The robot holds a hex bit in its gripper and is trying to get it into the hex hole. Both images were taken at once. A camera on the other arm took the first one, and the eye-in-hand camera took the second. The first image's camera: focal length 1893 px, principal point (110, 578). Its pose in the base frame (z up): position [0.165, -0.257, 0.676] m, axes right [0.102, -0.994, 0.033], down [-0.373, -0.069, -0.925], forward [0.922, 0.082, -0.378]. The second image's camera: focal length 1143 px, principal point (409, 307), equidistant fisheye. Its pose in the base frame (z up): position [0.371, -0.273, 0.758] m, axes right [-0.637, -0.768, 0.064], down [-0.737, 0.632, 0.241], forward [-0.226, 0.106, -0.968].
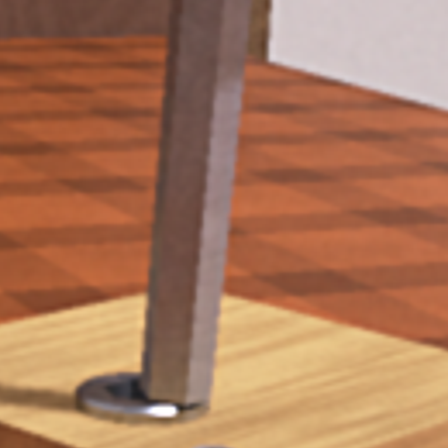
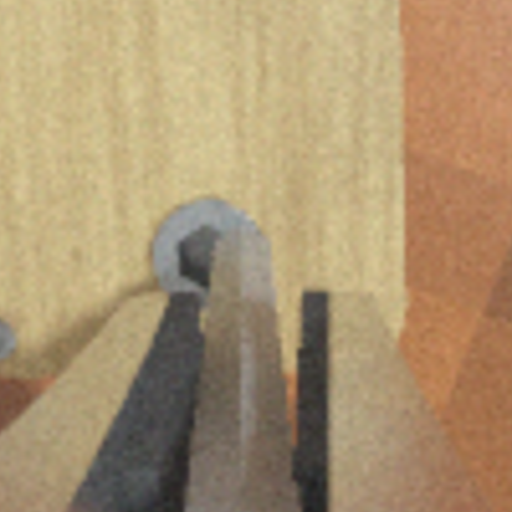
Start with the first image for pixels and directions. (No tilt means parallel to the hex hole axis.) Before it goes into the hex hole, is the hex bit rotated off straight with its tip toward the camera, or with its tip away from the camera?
It's rotated with its tip away from the camera.
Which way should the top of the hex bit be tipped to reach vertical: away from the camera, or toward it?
away
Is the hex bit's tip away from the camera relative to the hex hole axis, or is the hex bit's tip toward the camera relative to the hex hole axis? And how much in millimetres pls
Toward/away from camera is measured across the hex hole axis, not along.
Toward, 3 mm
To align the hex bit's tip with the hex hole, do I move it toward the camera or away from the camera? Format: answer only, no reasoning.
Away
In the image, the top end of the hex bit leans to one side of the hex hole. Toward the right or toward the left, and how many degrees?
Toward the right, 2°
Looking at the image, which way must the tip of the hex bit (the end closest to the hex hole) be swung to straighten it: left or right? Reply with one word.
right
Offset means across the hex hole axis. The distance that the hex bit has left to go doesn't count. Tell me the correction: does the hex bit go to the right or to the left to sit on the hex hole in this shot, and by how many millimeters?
To the left, 4 millimeters
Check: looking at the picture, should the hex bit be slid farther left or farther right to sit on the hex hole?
Farther left
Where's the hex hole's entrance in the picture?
(142, 390)
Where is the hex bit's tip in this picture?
(174, 395)
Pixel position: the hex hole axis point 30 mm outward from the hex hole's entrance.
(153, 104)
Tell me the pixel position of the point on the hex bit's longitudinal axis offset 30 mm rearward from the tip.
(200, 110)
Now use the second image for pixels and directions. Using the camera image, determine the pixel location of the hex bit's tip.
(243, 254)
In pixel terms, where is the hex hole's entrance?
(207, 257)
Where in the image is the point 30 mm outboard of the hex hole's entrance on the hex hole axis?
(174, 317)
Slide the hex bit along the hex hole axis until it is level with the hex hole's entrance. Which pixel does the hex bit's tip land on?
(243, 254)
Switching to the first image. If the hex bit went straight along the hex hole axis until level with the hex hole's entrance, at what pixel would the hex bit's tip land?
(174, 399)
